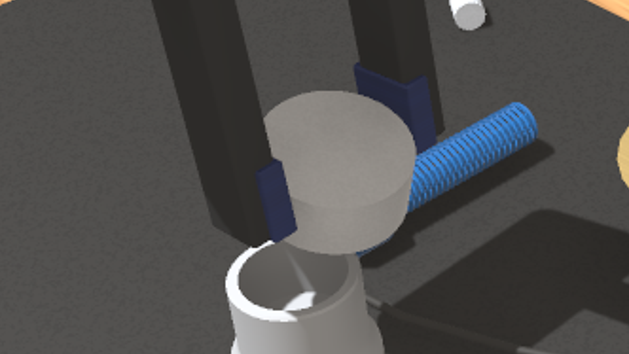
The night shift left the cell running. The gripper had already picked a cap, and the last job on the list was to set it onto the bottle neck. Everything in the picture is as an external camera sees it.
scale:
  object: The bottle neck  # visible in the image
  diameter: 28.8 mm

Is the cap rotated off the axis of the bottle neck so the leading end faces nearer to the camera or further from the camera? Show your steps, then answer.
If it were straight, the cap would be seen about 53° from end-on
It's seen about 41° from end-on
Its upper end leans 53 - 41 = 12° nearer to the camera, so its leading end points further from the camera
So: further
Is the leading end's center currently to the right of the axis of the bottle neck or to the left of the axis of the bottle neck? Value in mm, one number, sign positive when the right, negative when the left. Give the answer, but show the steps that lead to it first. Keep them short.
Leading end at [330, 194], bottle neck at [293, 273]
Gap along the axis ≈ 12.0 mm
Pushed straight on, it lands at [337, 238]
Its miss has a component of 49.1 px to the right
Scale that way ≈ 4.69 px/mm
Offset = 49.1 / 4.69 = 10.5 mm
So: 10.5
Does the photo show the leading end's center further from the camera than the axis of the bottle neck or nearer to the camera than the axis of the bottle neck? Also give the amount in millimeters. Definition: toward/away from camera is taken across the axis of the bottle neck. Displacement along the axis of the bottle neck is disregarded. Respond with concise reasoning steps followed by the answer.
Leading end at [330, 194], bottle neck at [293, 273]
Gap along the axis ≈ 12.0 mm
Pushed straight on, it lands at [337, 238]
Its miss has a component of 27.5 px further from the camera
Scale that way ≈ 2.93 px/mm
Offset = 27.5 / 2.93 = 9.4 mm
So: 9.4 mm further
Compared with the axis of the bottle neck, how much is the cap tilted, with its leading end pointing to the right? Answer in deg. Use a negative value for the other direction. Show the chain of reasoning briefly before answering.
Leading end at [330, 194]
10 mm back along its center line: [334, 163]
If it were straight, that would be at [325, 157]
The difference has a component of 7.7 px to the right
At about 4.82 px/mm, that's 7.7 / 4.82 = 1.6 mm
Its upper end leans asin(1.6 / 10) = 9° that way, so its leading end points to the left
So: -9
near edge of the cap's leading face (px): [338, 255]
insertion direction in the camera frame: [0.05, 0.78, 0.62]
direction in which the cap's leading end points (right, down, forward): [-0.15, 0.65, 0.75]
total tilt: 16 degrees
